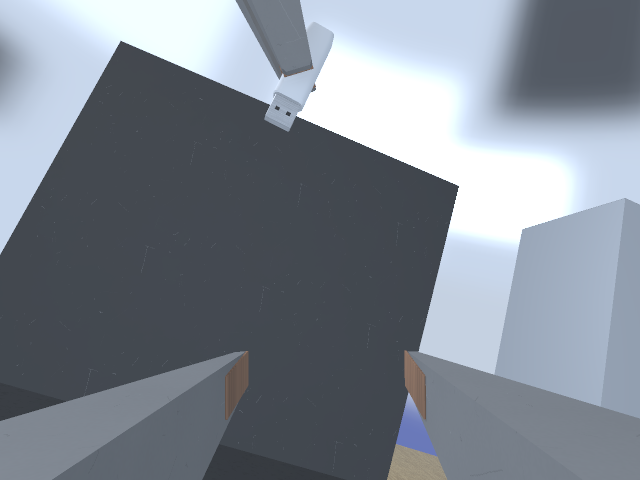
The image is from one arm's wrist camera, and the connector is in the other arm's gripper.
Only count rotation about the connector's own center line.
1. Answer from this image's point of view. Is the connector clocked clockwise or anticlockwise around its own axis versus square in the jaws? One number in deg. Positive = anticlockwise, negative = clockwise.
-21

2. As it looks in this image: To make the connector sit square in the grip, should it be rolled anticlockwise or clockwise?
anticlockwise

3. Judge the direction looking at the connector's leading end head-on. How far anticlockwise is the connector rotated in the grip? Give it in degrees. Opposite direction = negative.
-21

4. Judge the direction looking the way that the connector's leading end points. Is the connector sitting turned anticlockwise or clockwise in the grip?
anticlockwise
